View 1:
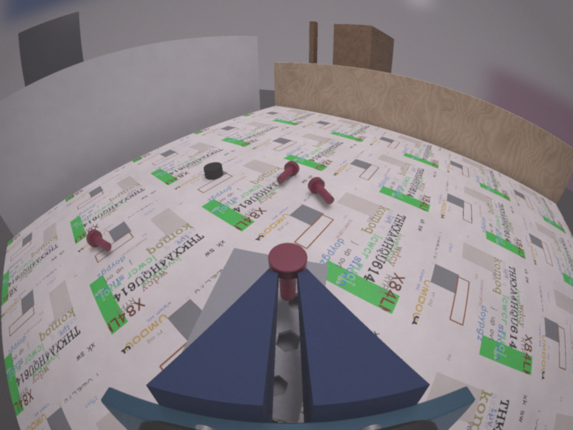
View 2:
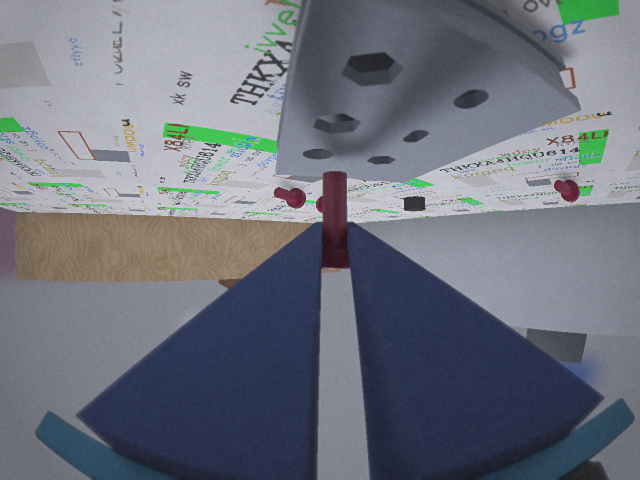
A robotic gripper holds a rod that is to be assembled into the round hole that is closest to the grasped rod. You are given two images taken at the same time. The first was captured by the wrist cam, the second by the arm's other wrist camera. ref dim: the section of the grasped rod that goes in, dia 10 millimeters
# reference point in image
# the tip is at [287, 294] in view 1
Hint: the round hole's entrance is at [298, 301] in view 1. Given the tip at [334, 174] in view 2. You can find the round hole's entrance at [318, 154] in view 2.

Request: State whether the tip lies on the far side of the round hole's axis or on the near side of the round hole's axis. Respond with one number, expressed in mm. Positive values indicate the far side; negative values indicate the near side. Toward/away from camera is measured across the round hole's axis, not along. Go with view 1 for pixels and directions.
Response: 0.0
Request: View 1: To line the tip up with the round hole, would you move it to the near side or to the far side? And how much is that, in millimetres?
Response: 0.0 mm
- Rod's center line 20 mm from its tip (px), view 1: [287, 276]
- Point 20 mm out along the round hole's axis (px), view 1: [299, 284]
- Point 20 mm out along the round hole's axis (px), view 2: [317, 201]
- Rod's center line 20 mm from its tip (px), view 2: [334, 222]
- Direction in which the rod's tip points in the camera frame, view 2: [0.00, -1.00, 0.03]
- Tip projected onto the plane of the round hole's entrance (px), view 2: [334, 154]
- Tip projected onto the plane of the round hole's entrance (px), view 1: [287, 300]
